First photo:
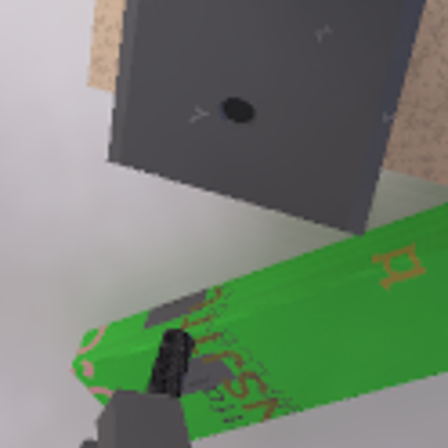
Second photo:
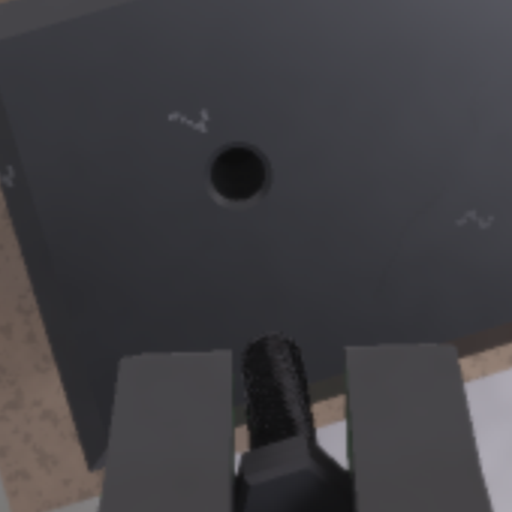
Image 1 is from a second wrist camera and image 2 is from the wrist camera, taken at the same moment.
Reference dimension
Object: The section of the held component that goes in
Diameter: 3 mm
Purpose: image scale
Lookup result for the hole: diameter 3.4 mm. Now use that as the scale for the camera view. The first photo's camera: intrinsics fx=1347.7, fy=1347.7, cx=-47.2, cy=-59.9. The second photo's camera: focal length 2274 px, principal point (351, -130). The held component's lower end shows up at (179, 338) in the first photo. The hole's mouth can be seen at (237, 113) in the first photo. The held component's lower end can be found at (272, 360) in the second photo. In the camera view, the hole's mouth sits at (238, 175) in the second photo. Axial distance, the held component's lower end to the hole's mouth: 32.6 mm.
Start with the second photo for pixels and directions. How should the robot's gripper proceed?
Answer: Swing the held component's back end 2° up in the image, pivoting on its tip. Shift the held component 0.7 mm left and 2.0 mm up in the image. Then guide it straight in.
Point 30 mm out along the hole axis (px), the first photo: (163, 311)
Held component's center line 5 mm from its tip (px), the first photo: (166, 381)
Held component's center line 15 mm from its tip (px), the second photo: (288, 480)
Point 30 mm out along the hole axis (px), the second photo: (255, 304)
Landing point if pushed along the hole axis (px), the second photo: (249, 207)
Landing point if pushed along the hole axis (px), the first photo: (256, 117)

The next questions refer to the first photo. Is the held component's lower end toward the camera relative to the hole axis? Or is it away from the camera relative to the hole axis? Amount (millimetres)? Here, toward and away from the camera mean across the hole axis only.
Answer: Toward, 0.4 mm
